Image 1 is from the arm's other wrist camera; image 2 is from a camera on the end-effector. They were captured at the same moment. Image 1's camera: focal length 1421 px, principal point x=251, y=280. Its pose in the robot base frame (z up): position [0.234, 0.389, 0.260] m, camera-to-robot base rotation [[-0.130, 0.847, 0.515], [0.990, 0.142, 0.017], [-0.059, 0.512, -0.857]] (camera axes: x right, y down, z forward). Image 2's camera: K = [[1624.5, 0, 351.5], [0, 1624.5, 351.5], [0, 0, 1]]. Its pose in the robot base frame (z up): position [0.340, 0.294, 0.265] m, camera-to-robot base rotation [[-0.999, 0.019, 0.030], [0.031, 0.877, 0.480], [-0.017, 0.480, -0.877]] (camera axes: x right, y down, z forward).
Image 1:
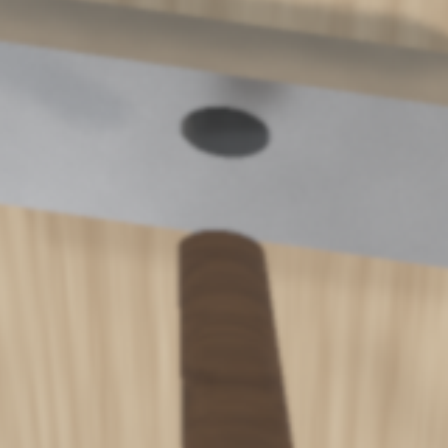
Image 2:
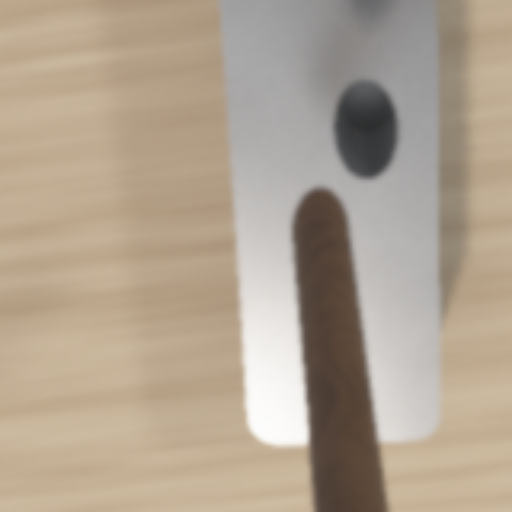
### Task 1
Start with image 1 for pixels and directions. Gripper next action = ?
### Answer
Tilt the grasped oval peg's back end 5.8 deg to the left and 5.0 deg away from the viewer, pivoting on its tip. Move the grasped oval peg 2.7 mm to the left and 6.1 mm toward the viewer. Then push it straight in.
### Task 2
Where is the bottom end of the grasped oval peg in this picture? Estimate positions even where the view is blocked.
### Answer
x=221, y=250
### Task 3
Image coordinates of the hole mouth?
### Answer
x=225, y=132
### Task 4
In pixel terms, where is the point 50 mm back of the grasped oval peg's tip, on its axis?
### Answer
x=235, y=413
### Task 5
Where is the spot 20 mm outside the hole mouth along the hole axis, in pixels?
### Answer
x=216, y=182
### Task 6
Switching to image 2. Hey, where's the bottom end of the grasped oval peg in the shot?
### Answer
x=320, y=231
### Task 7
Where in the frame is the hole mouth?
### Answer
x=366, y=130
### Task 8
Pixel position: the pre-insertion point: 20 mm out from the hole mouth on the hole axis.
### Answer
x=364, y=180
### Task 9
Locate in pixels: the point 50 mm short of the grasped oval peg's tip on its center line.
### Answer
x=344, y=452
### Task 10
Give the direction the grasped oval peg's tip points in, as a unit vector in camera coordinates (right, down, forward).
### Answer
[-0.07, -0.57, 0.82]
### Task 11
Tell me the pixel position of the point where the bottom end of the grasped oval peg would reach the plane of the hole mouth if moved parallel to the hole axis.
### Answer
x=327, y=146
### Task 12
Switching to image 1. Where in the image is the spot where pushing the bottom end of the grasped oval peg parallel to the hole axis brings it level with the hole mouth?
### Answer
x=234, y=164
